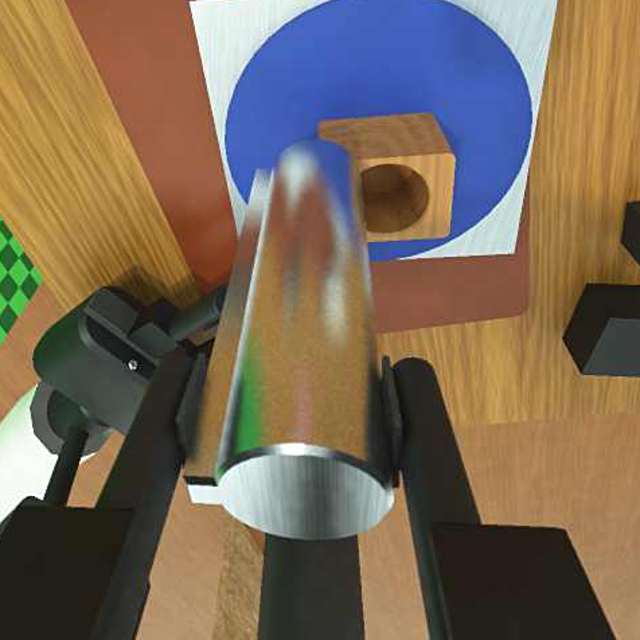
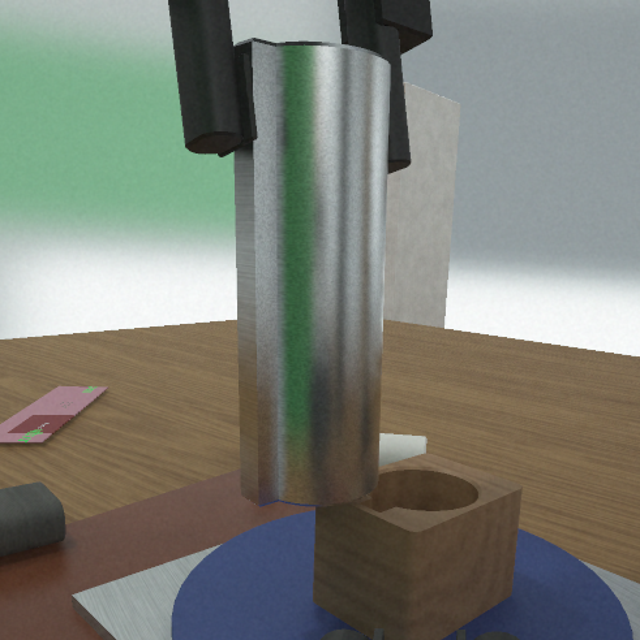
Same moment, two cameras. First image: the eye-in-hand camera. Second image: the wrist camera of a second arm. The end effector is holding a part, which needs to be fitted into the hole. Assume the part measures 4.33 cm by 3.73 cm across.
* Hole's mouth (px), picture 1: (386, 201)
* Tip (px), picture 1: (315, 176)
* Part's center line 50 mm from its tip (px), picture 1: (312, 257)
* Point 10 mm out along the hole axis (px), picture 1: (389, 215)
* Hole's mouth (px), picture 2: (422, 486)
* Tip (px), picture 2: (318, 483)
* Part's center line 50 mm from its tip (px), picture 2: (320, 326)
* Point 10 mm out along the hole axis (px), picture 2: (424, 457)
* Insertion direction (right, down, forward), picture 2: [-0.06, 0.98, 0.20]
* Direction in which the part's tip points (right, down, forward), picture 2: [-0.04, 0.97, 0.23]
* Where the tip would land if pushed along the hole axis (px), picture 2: (318, 492)
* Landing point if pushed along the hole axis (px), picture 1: (315, 172)
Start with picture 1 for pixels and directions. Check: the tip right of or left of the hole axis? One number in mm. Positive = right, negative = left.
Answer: -28.6
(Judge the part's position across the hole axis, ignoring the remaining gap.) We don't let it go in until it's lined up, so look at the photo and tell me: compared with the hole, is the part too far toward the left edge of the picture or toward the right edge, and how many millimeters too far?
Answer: Toward the left edge, 28.6 mm
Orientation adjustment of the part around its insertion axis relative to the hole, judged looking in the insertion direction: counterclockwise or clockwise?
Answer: counterclockwise
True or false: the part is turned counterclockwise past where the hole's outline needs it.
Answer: False
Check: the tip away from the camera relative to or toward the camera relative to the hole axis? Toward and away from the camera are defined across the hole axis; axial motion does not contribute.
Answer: Toward
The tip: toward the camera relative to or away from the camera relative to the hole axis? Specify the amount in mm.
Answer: Toward, 19.3 mm
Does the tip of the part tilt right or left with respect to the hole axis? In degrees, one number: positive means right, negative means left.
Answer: 2
